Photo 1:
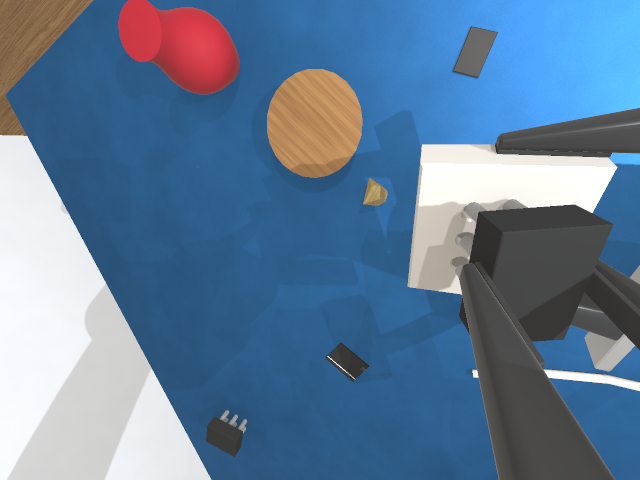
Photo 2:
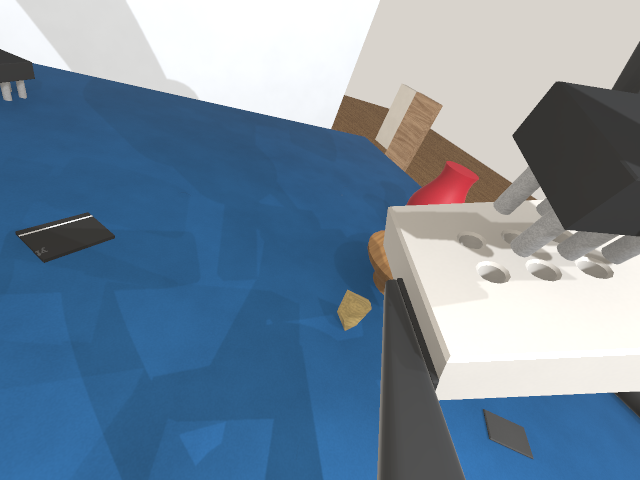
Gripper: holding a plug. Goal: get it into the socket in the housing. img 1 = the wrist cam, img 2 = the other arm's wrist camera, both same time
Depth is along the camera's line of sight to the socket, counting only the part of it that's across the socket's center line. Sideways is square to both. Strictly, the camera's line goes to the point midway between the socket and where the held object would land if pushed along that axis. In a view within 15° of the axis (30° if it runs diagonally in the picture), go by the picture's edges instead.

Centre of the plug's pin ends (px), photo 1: [484, 240]
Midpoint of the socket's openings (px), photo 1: [483, 241]
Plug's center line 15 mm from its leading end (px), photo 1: [509, 264]
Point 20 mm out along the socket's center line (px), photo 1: [491, 281]
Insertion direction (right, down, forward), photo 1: [0.28, -0.62, 0.73]
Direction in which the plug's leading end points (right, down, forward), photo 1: [0.00, -0.48, 0.88]
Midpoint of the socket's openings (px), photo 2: [528, 252]
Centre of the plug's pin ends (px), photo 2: [555, 231]
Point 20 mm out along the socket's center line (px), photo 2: [567, 181]
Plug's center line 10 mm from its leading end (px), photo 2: [592, 204]
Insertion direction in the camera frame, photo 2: [0.03, 0.78, 0.63]
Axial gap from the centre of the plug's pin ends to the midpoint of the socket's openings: 5.6 mm
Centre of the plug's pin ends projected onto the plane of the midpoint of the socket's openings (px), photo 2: [545, 248]
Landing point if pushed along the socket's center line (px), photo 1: [482, 230]

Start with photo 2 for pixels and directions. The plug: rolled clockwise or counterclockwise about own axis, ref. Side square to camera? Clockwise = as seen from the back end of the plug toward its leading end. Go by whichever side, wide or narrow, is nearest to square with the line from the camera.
Clockwise

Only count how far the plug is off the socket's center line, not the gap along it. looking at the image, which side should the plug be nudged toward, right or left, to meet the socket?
left

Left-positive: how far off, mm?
-2.6 mm

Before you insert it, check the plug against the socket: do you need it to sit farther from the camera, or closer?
Closer

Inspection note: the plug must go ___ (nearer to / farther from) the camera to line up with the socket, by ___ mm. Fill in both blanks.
Nearer to, 4.5 mm

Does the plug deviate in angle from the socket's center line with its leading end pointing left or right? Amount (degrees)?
Left, 19°

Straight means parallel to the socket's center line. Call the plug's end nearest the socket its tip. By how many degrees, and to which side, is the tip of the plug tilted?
19° to the left

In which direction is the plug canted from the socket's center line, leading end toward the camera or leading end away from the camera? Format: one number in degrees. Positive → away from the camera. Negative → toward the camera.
6

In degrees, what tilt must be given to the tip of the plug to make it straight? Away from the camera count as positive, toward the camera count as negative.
-6°
